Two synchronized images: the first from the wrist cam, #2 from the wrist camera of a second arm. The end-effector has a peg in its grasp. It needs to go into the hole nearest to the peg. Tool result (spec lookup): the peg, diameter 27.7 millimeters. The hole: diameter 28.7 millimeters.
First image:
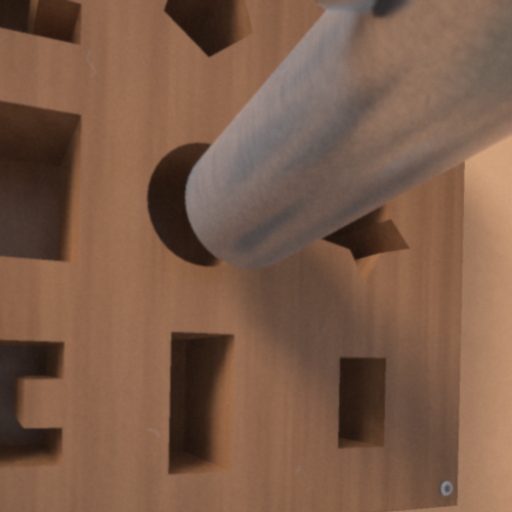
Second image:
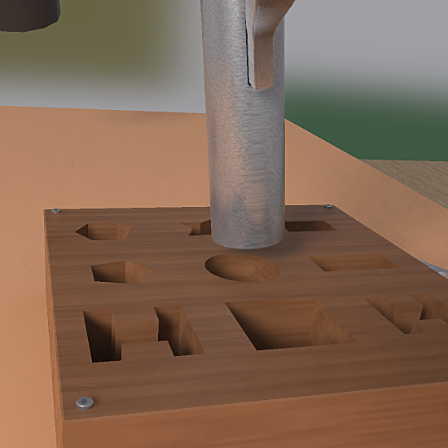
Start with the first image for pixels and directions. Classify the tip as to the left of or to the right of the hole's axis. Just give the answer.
right

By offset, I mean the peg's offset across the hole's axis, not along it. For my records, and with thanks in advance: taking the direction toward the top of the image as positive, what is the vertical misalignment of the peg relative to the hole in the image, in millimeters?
-2.9 mm

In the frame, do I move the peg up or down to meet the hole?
up

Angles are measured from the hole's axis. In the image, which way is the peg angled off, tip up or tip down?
Tip down

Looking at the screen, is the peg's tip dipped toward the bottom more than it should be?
Yes
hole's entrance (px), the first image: (206, 204)
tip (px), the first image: (245, 206)
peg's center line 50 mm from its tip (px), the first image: (422, 63)
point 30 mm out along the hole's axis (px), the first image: (270, 159)
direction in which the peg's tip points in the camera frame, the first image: [-0.35, 0.10, 0.93]
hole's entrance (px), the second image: (242, 266)
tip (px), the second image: (248, 235)
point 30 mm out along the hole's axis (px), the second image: (249, 189)
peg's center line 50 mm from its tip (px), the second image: (244, 101)
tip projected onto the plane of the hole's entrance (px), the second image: (245, 262)
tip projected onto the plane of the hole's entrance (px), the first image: (224, 219)
